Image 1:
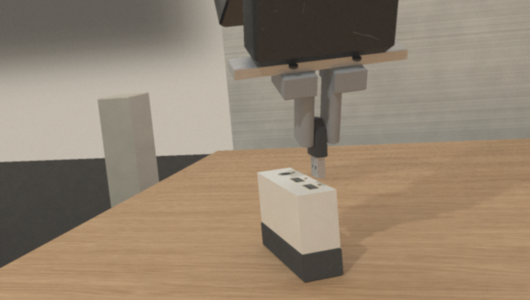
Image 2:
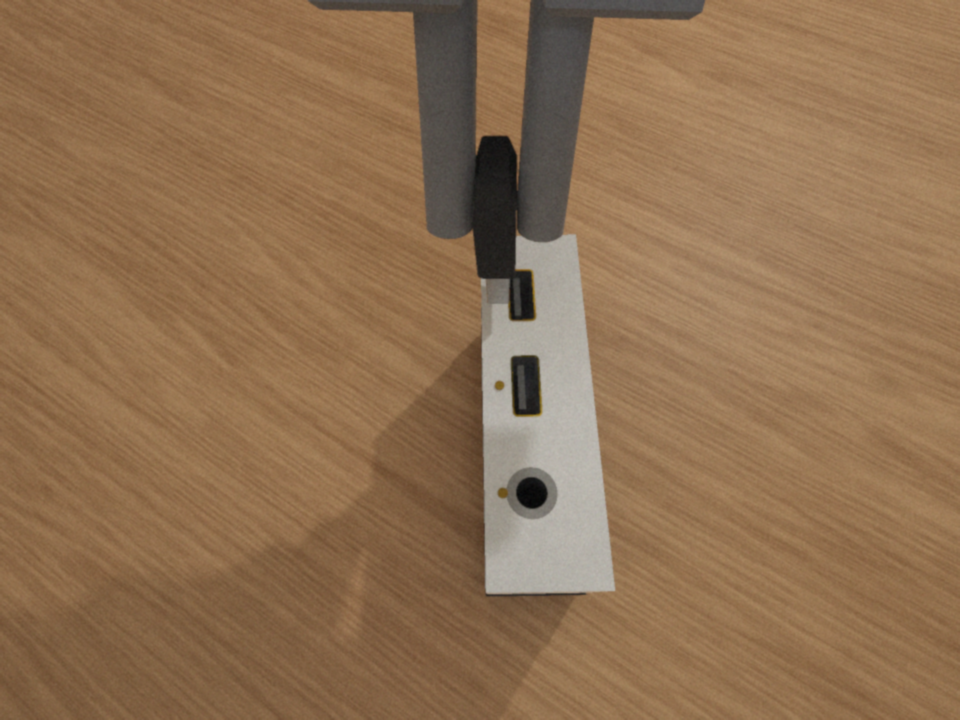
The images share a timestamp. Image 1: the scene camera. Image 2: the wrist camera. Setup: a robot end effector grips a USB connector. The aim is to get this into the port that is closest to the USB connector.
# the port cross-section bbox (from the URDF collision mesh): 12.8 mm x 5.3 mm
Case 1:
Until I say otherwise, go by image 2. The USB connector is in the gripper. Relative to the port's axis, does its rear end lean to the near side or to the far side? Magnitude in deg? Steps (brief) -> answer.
If it were straight, the USB connector would be seen about 33° from end-on
It's seen about 34° from end-on
Its rear end leans 34 - 33 = 1° to the far side, so its tip points to the near side
Answer: 1 degree to the far side
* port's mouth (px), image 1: (310, 186)
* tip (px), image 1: (318, 176)
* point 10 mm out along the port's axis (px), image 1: (309, 169)
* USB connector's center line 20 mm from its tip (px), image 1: (316, 141)
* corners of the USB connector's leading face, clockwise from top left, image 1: (311, 174), (318, 174), (325, 178), (317, 178)
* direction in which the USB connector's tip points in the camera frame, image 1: [0.05, 0.99, 0.16]
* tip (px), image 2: (498, 280)
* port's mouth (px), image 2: (521, 294)
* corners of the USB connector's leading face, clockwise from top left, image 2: (489, 257), (509, 257), (508, 304), (487, 304)
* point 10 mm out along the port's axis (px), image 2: (523, 268)
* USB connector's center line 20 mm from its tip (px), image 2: (496, 217)
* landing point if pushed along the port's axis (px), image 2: (498, 293)
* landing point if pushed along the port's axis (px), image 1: (319, 185)
